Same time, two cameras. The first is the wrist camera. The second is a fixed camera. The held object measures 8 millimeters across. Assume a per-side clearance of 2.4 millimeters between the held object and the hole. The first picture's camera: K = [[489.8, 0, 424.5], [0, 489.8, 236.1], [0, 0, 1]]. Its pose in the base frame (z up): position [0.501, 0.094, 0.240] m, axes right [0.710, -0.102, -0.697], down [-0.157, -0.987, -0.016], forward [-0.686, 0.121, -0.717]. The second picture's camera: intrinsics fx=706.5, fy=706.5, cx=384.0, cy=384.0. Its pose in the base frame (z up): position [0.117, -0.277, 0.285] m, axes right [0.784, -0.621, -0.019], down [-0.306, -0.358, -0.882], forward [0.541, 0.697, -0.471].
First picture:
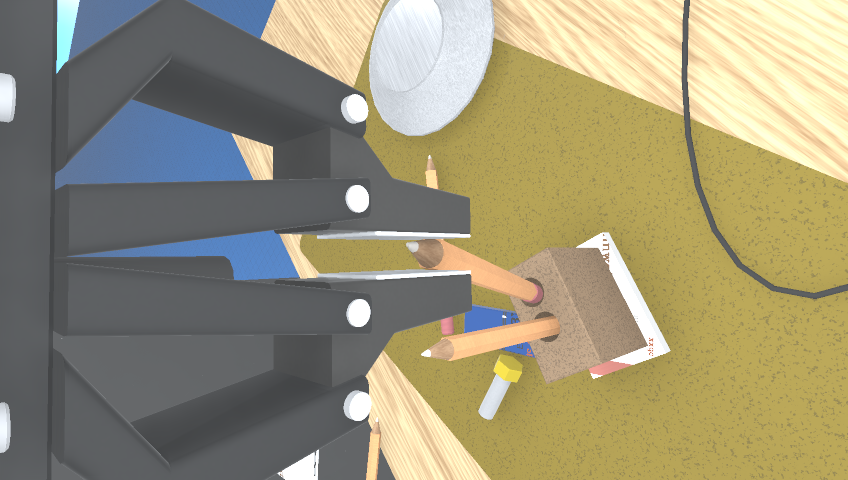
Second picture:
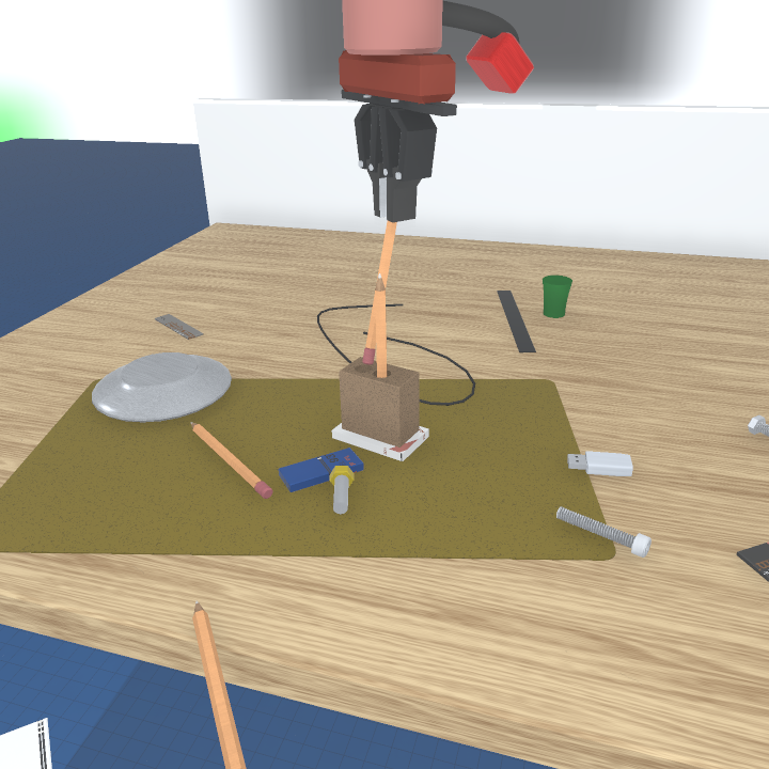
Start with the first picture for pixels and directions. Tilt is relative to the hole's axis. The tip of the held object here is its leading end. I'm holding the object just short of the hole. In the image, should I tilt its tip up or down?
Up
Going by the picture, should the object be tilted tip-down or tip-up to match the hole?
tip-up
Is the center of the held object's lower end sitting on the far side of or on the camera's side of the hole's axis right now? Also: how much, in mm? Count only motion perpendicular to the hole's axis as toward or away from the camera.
Camera's side, 3.2 mm
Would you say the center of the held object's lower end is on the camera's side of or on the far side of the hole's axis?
Camera's side
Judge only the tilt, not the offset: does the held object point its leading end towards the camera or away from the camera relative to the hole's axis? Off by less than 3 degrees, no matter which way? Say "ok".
Away
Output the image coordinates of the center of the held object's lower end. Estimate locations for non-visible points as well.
(533, 293)
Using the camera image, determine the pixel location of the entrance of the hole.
(531, 292)
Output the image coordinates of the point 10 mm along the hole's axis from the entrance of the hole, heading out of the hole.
(518, 293)
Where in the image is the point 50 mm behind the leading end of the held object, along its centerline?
(500, 280)
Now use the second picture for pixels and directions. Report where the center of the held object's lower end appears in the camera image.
(367, 363)
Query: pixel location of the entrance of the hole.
(363, 368)
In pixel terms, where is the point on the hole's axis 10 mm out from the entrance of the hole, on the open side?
(363, 356)
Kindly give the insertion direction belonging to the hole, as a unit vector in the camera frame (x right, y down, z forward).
[0.02, 0.88, 0.47]
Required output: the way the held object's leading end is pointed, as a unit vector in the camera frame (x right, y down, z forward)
[-0.17, 0.97, 0.17]
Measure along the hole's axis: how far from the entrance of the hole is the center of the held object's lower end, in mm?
3.0 mm
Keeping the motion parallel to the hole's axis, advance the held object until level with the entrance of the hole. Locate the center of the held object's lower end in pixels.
(367, 367)
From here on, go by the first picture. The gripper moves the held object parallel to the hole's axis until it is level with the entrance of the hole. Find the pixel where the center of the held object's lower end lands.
(537, 293)
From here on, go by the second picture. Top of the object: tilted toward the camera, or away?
Away
